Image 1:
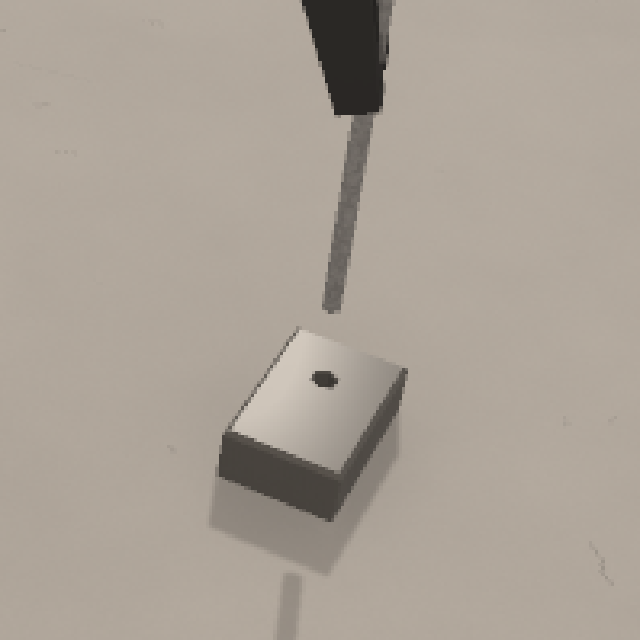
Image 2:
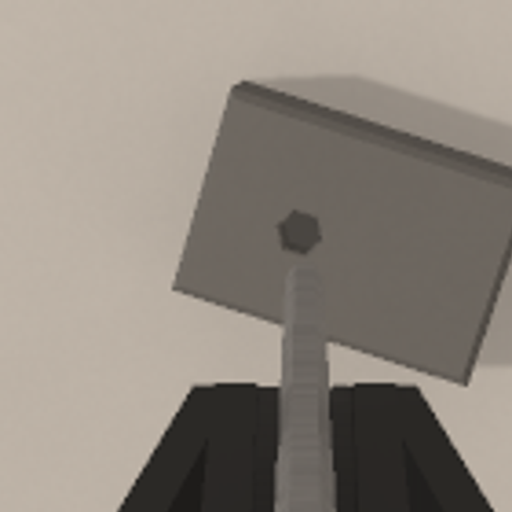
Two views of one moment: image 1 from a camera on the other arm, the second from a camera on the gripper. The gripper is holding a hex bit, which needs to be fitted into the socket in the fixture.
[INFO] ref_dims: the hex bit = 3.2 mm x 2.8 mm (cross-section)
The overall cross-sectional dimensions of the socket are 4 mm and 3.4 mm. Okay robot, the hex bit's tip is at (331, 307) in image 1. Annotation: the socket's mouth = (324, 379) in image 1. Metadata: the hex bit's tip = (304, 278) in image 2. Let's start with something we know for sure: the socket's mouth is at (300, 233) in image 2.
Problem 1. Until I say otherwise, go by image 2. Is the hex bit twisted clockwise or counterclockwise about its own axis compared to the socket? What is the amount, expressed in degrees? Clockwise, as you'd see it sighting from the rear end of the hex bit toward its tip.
counterclockwise, 17°
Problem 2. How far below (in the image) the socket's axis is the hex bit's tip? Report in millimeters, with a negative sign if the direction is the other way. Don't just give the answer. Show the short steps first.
Tip at (304, 278), socket at (300, 233)
Gap along the axis ≈ 16.2 mm
Pushed straight in, it lands at (323, 248)
Its miss has a component of 14.3 px toward the bottom of the picture
Scale that way ≈ 11.17 px/mm
Offset = 14.3 / 11.17 = 1.3 mm
Final answer: 1.3
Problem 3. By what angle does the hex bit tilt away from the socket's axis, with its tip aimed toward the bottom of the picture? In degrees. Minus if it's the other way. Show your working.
Tip at (304, 278)
50 mm back along its center line: (305, 449)
If it were straight, that would be at (213, 424)
The difference has a component of 23.0 px toward the bottom of the picture
At about 16.78 px/mm, that's 23.0 / 16.78 = 1.4 mm
Its rear end leans asin(1.4 / 50) = 2° that way, so its tip points toward the top of the picture
Final answer: -2
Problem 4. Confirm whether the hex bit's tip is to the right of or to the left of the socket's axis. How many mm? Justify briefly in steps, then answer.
Tip at (304, 278), socket at (300, 233)
Gap along the axis ≈ 16.2 mm
Pushed straight in, it lands at (323, 248)
Its miss has a component of 23.3 px right
Scale that way ≈ 11.09 px/mm
Offset = 23.3 / 11.09 = 2.1 mm
Final answer: right, 2.1 mm
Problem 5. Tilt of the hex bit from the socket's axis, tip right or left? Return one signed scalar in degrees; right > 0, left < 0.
-6
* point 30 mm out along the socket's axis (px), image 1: (356, 225)
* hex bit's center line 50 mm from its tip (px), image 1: (377, 30)
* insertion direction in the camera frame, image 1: [-0.04, 0.72, 0.70]
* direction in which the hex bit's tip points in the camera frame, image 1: [0.01, 0.65, 0.76]
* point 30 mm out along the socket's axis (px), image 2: (257, 292)
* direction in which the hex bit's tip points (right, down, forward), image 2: [0.01, -0.29, 0.96]
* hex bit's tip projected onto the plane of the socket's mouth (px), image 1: (315, 386)
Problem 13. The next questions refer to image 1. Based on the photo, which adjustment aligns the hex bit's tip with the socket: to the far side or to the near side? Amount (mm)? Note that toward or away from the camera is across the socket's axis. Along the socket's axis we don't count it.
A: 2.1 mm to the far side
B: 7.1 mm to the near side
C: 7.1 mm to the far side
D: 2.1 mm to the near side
A
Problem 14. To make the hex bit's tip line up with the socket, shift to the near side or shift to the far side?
far side
